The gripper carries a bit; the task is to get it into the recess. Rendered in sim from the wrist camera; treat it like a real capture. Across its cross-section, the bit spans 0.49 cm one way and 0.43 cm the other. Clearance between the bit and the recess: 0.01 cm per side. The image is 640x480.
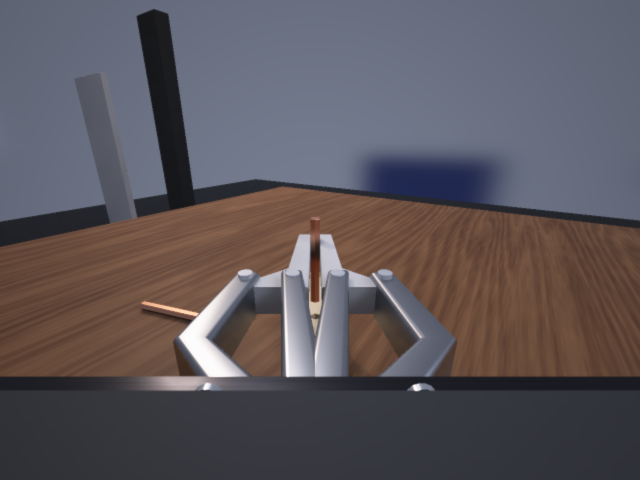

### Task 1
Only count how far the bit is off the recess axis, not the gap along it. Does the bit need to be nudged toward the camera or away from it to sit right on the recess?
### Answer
Toward it
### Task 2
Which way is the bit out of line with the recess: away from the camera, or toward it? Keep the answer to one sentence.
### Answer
It is out of line away from the camera.
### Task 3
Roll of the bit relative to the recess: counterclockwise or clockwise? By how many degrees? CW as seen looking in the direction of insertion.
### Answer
Unclear from this view: probably between 12.0 degrees clockwise and 29.0 degrees counterclockwise. I'd look again from closer, or from another side.
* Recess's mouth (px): (315, 316)
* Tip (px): (315, 300)
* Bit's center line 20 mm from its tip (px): (315, 263)
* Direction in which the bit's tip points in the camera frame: [0.00, 0.94, 0.35]
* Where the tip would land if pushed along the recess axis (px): (315, 314)
